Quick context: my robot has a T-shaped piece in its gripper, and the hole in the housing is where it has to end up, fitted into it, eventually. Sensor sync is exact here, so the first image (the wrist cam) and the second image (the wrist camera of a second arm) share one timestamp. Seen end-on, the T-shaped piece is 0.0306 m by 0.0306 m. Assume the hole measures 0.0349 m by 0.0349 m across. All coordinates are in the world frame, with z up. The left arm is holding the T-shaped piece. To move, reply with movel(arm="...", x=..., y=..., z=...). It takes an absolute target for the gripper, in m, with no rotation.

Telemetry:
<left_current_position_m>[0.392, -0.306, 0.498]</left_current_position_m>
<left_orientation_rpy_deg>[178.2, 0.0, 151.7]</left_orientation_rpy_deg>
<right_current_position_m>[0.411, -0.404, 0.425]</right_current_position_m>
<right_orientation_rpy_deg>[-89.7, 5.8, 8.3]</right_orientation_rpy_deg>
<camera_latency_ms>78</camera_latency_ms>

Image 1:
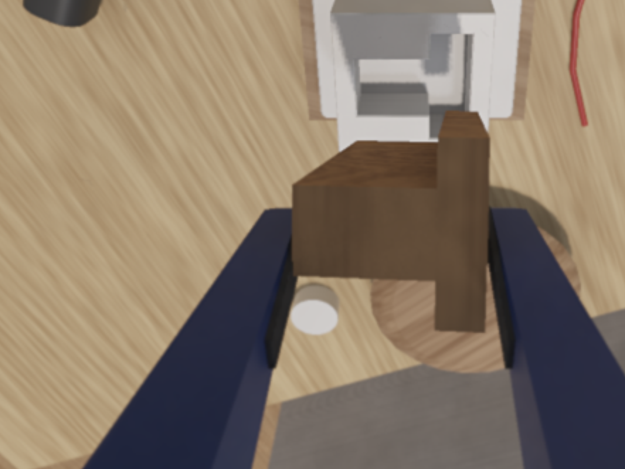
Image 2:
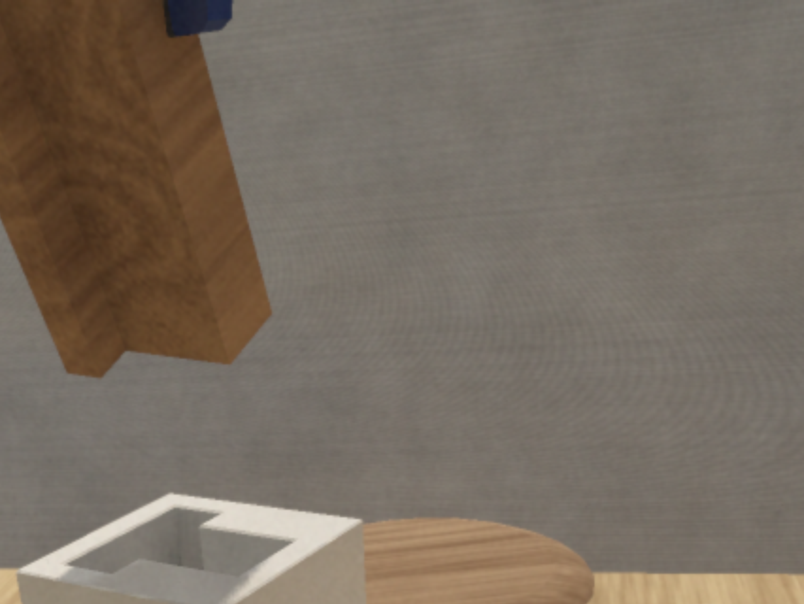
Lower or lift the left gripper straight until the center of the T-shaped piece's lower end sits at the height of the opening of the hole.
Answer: movel(arm="left", x=0.392, y=-0.306, z=0.459)

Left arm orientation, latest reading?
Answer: [178.2, 0.0, 151.7]
